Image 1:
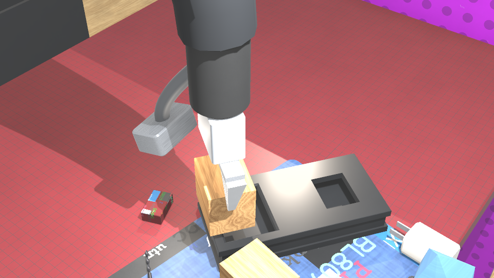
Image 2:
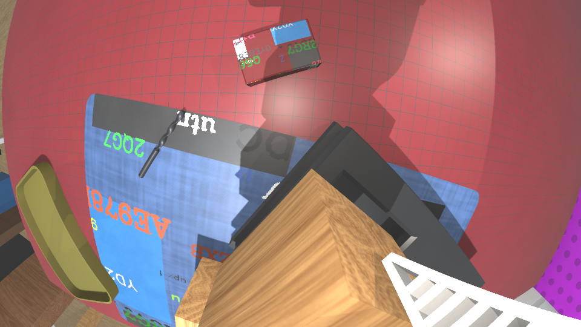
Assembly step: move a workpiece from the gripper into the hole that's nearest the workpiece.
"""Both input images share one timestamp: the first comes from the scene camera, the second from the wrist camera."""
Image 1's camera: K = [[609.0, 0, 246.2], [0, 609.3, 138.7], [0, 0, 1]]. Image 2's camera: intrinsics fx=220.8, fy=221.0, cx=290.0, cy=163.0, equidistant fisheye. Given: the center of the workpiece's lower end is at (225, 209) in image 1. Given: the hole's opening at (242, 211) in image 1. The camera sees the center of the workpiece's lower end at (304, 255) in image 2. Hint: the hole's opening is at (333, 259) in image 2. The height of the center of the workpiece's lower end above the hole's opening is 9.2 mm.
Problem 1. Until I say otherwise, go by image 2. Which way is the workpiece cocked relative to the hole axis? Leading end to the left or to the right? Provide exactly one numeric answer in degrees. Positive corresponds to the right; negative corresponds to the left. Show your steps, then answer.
Leading end at (304, 255)
30 mm back along its center line: (310, 318)
If it were straight, that would be at (312, 317)
The difference has a component of 2.0 px to the left
At about 3.48 px/mm, that's 2.0 / 3.48 = 0.6 mm
Its tail end leans asin(0.6 / 30) = 1° that way, so its leading end points to the right
Final answer: 1
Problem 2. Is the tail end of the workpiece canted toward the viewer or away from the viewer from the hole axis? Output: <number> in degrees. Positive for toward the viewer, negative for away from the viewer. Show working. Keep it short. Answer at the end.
Leading end at (304, 255)
30 mm back along its center line: (310, 318)
If it were straight, that would be at (312, 317)
The difference has a component of 0.7 px away from the viewer
At about 1.84 px/mm, that's 0.7 / 1.84 = 0.4 mm
Its tail end leans asin(0.4 / 30) = 1° that way, so its leading end points toward the viewer
Final answer: -1
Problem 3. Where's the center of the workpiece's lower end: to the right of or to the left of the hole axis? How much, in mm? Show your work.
Leading end at (304, 255), hole at (333, 259)
Gap along the axis ≈ 9.2 mm
Pushed straight in, it lands at (303, 242)
Its miss has a component of 25.9 px to the left
Scale that way ≈ 2.27 px/mm
Offset = 25.9 / 2.27 = 11.4 mm
Final answer: 11.4 mm left
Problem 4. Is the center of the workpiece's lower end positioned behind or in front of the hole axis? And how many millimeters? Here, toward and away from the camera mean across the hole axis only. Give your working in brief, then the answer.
Image 2: leading end at (304, 255), hole at (333, 259)
Image 1: leading end at (225, 209), hole at (242, 211)
Let g be the gap along the axis, d the offset away from image 2's camera, and s the offset to the right in image 2
s ≈ -11.4 mm
In image 2 it looks -4.8 mm out along the axis: 0.67 g + 0.74 d + 0.06 s = -4.8
In image 1 it looks 1.8 mm out along the axis: 0.67 g - 0.26 d + 0.7 s = 1.8
Solving: g = 9.2 mm, d = -13.9 mm
Final answer: 13.9 mm in front
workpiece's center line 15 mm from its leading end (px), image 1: (224, 199)
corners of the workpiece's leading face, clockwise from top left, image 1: (196, 194), (238, 185), (255, 226), (210, 236)
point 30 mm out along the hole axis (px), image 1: (242, 190)
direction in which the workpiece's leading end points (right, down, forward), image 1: [-0.01, 0.74, 0.68]
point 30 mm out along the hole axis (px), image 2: (347, 310)
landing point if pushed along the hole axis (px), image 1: (225, 216)
